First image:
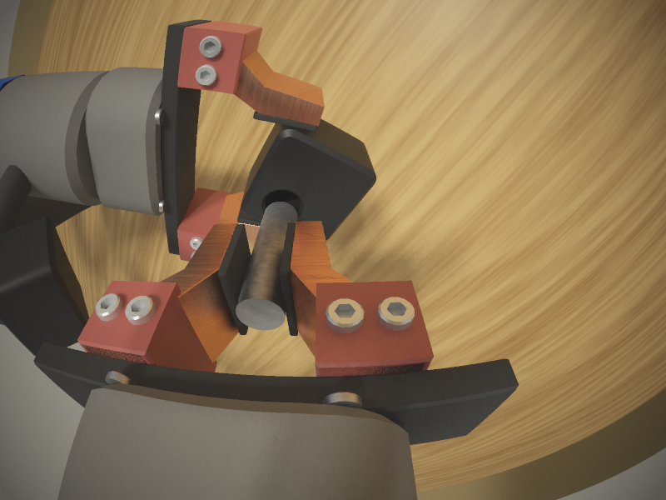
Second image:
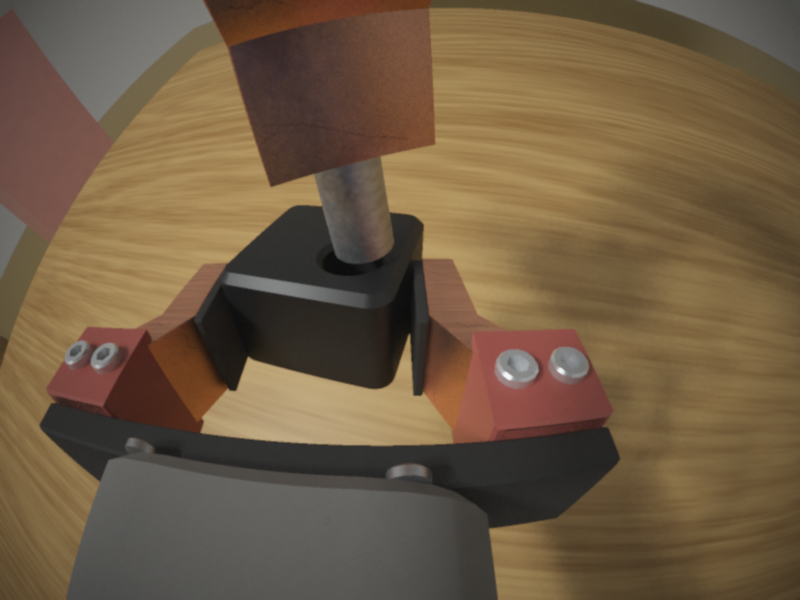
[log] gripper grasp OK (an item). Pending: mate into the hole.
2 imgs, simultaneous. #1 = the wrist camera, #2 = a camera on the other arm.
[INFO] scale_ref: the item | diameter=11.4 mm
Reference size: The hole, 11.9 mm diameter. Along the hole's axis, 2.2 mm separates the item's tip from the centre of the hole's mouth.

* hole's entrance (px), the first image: (282,206)
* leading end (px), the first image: (280,216)
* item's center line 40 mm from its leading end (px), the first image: (261,307)
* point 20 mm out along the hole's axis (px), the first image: (278,249)
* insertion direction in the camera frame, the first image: [-0.07, -0.72, 0.69]
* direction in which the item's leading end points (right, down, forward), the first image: [-0.02, -0.61, 0.79]
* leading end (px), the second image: (364,244)
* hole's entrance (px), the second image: (352,255)
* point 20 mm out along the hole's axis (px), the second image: (345,154)
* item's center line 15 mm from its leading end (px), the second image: (348,173)
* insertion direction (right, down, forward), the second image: [-0.01, 0.78, 0.62]
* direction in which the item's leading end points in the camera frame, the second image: [0.12, 0.71, 0.69]
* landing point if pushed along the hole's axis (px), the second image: (364,254)
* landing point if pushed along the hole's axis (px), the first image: (281,212)

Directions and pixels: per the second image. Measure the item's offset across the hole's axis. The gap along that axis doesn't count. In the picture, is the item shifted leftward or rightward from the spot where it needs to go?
It's shifted rightward.

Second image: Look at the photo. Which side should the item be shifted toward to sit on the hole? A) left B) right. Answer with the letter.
A

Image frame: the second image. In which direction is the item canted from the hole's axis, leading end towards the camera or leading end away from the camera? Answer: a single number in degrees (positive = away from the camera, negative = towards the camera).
+4

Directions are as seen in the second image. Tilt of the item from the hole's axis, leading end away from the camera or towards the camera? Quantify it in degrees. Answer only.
away, 4°

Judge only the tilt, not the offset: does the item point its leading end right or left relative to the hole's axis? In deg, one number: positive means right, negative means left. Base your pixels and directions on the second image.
+8

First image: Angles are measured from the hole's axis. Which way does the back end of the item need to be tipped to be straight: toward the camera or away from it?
The back end needs to be tipped away from the camera.

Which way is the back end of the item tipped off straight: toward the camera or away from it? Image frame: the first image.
The back end is tipped toward the camera.
